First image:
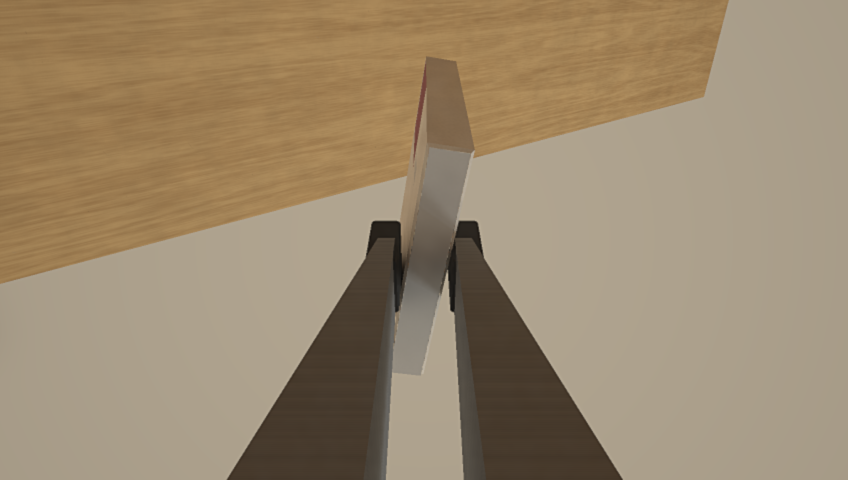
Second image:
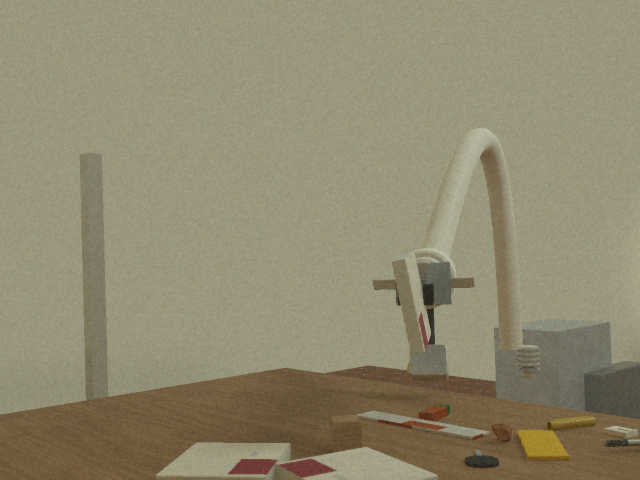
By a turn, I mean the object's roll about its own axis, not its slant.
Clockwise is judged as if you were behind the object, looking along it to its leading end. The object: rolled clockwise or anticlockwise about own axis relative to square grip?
Clockwise

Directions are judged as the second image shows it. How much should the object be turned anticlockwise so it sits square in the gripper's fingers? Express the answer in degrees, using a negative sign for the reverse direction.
-9

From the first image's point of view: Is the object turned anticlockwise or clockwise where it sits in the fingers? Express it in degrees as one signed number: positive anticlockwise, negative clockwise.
-9
